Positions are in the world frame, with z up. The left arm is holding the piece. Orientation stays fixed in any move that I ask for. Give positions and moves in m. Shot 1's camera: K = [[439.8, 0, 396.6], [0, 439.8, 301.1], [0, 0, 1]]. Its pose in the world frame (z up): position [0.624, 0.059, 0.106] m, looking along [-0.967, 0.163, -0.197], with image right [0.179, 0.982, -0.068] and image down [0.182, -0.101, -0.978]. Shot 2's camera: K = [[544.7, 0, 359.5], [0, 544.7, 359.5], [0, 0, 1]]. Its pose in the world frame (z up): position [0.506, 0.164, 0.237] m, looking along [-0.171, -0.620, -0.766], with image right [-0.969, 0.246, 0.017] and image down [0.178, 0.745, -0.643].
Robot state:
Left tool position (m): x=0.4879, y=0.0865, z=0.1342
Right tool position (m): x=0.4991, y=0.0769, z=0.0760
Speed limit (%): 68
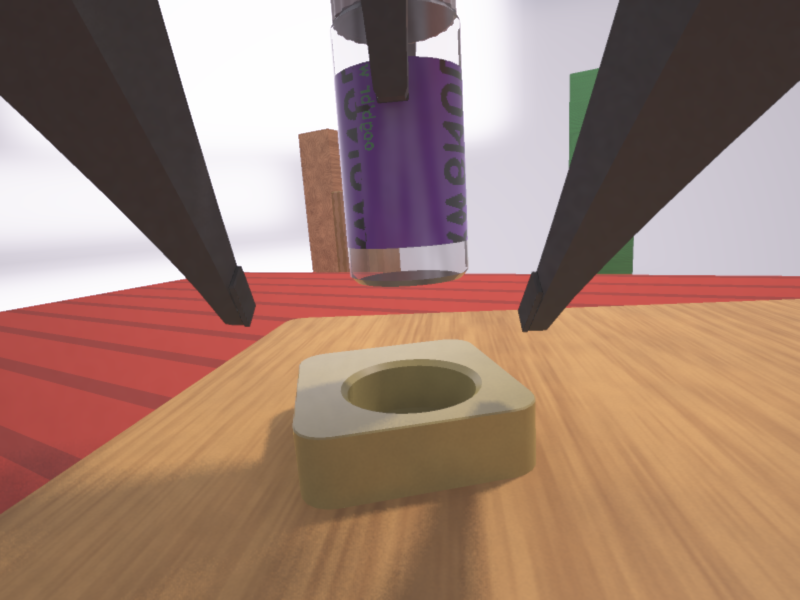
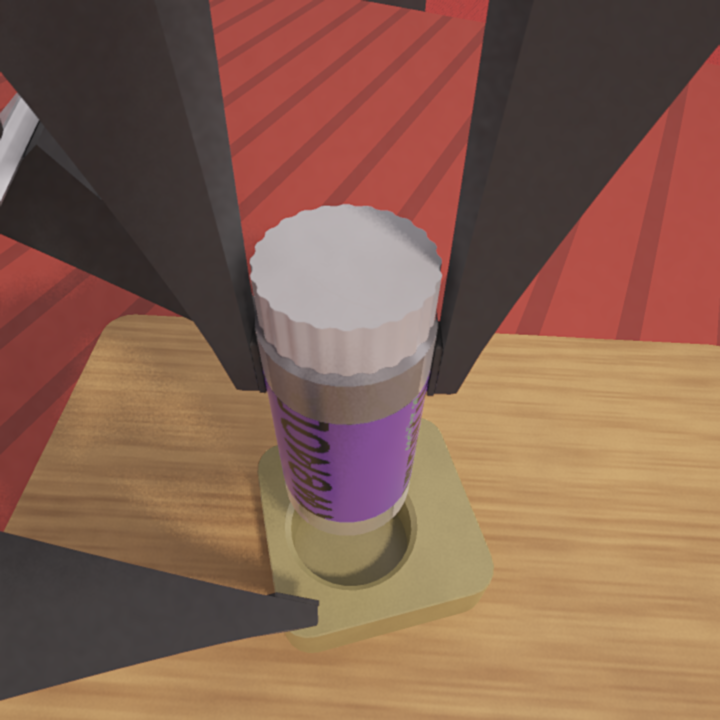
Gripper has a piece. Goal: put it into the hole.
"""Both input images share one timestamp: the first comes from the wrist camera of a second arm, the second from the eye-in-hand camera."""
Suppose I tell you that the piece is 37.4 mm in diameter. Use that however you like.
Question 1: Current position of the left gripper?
x=0.4879, y=0.0865, z=0.1342
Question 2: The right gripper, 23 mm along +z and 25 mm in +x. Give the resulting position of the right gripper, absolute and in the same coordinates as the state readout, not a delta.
x=0.5241, y=0.0769, z=0.0990
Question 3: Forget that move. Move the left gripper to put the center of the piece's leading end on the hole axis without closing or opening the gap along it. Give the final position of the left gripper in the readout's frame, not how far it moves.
x=0.4862, y=0.0850, z=0.1342
